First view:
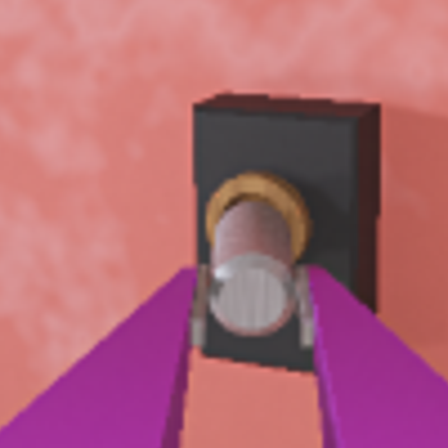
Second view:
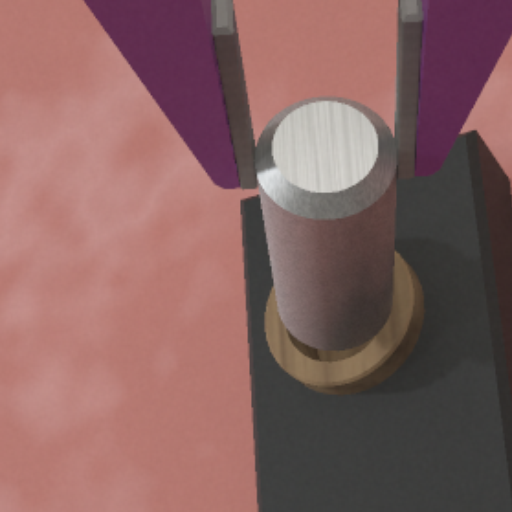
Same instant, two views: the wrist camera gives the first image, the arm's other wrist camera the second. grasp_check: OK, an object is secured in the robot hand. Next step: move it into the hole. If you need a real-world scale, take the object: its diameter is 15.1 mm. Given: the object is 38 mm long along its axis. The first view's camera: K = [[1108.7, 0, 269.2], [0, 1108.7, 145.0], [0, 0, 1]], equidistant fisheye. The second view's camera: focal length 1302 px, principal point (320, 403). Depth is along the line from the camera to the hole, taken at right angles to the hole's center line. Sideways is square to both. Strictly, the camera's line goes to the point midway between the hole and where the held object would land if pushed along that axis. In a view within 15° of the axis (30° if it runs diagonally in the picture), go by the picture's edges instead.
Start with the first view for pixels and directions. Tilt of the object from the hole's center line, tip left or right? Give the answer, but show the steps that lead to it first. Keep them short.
Tip at (253, 235)
30 mm back along its center line: (252, 284)
If it were straight, that would be at (188, 282)
The difference has a component of 60.1 px right
At about 5.19 px/mm, that's 60.1 / 5.19 = 11.6 mm
Its back end leans asin(11.6 / 30) = 23° that way, so its tip points left
Final answer: Left

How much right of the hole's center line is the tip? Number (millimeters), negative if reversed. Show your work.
Tip at (253, 235), hole at (253, 228)
Gap along the axis ≈ 2.3 mm
Pushed straight in, it lands at (257, 232)
Its miss has a component of 3.8 px right
Scale that way ≈ 4.56 px/mm
Offset = 3.8 / 4.56 = 0.8 mm
Final answer: +0.8
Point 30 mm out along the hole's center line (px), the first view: (189, 274)
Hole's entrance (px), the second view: (336, 307)
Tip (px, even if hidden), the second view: (335, 304)
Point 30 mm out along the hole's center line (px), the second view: (227, 214)
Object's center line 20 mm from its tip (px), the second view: (330, 230)
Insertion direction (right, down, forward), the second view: [0.42, 0.29, 0.86]
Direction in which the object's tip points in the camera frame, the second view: [0.04, 0.36, 0.93]
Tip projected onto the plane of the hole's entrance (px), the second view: (342, 310)
